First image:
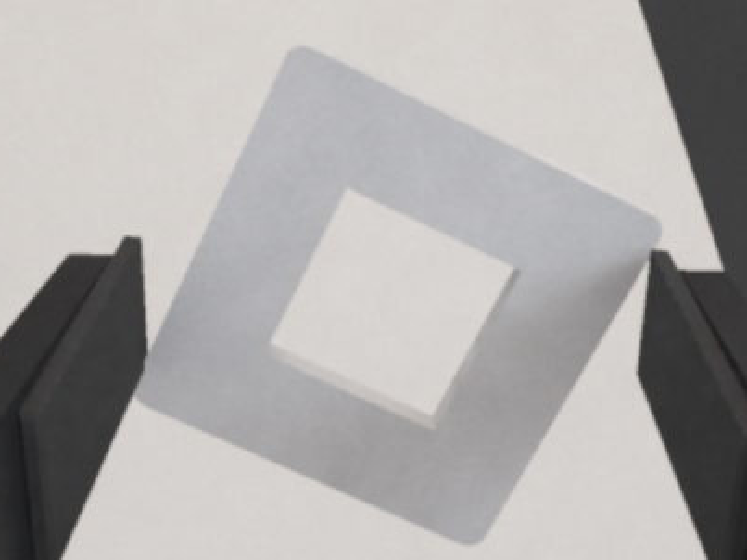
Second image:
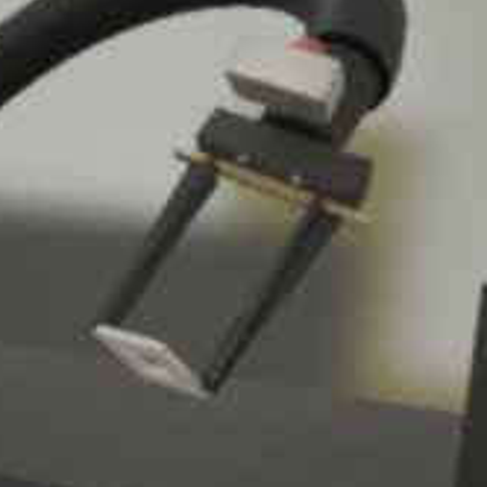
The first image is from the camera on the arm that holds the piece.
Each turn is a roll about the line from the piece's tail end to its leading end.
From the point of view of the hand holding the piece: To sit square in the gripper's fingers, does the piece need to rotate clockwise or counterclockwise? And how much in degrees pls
24.9° counterclockwise
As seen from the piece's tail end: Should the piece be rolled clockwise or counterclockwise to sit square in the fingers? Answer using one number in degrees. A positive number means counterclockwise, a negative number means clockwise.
24.9
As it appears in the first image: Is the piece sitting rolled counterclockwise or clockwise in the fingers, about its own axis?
Clockwise
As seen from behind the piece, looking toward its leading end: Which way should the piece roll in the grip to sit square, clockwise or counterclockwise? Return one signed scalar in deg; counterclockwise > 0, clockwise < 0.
24.9
